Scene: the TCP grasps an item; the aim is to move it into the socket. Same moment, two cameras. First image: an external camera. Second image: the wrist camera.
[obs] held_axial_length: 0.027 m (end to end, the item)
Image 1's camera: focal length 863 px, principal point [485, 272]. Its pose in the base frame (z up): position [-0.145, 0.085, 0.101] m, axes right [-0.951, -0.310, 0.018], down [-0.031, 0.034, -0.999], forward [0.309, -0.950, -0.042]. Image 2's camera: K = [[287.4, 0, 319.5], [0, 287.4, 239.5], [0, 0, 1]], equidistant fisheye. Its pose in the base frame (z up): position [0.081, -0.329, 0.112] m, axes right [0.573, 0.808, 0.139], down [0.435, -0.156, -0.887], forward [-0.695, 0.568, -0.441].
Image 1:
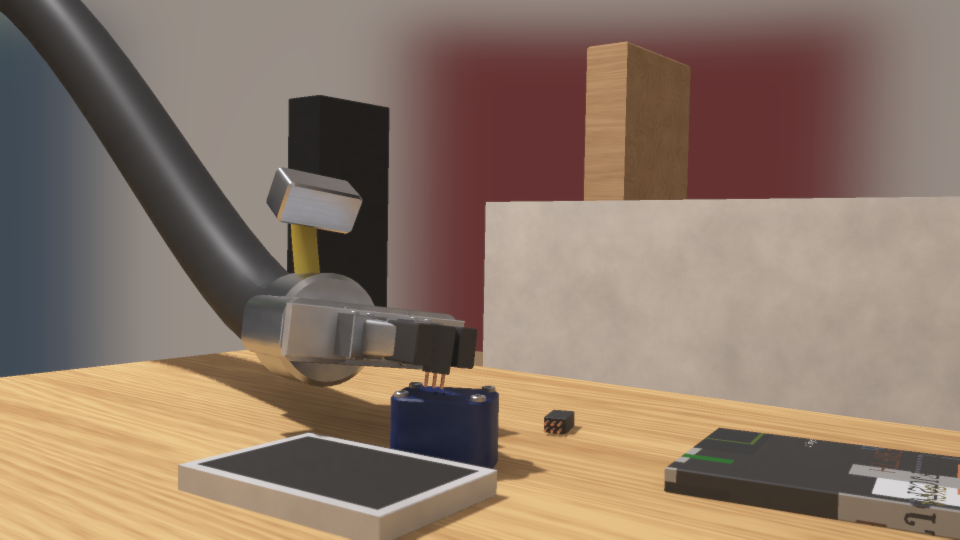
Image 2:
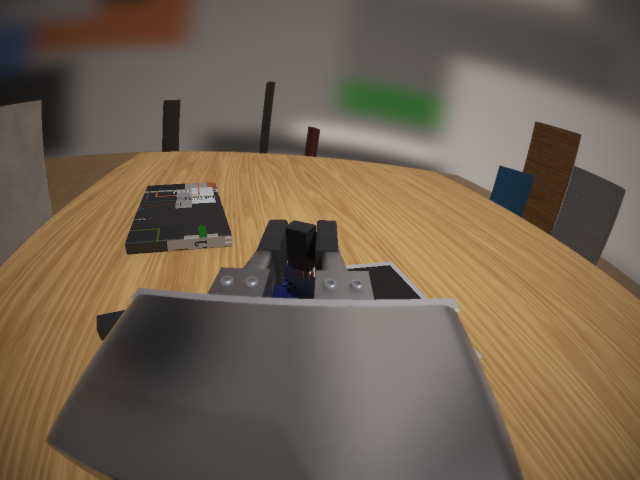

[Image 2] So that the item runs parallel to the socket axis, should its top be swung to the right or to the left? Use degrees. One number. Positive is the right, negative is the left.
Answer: 11
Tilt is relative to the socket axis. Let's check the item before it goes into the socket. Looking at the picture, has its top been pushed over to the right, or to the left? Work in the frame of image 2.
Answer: Left
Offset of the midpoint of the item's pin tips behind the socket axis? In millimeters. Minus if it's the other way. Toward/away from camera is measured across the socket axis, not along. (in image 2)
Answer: 3.1
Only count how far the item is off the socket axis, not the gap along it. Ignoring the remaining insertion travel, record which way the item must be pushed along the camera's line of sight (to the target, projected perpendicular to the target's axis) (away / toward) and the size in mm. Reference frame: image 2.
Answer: Toward, 3.1 mm
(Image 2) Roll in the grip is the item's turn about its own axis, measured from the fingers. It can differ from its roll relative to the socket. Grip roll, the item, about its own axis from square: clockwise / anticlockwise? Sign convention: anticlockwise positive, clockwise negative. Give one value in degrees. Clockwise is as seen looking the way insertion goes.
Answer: -29
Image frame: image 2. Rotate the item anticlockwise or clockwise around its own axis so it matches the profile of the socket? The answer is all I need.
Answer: Clockwise
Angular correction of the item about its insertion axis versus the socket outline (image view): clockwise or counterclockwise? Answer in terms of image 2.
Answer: clockwise
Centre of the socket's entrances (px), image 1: [443, 393]
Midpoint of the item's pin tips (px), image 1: [433, 387]
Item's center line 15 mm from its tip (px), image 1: [438, 353]
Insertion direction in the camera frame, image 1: [-0.02, 1.00, 0.04]
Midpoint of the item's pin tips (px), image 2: [304, 276]
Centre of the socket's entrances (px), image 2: [287, 284]
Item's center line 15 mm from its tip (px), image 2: [301, 249]
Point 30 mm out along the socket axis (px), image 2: [293, 227]
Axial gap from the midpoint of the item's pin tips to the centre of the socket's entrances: 3.7 mm
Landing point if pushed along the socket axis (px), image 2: [303, 282]
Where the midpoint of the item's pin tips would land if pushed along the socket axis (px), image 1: [433, 396]
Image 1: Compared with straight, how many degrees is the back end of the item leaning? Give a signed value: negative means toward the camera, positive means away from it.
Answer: +9°
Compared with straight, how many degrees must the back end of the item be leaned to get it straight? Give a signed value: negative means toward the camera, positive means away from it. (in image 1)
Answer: -9°
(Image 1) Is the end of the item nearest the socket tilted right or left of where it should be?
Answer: left
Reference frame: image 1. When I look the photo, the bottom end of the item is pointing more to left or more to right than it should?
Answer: left
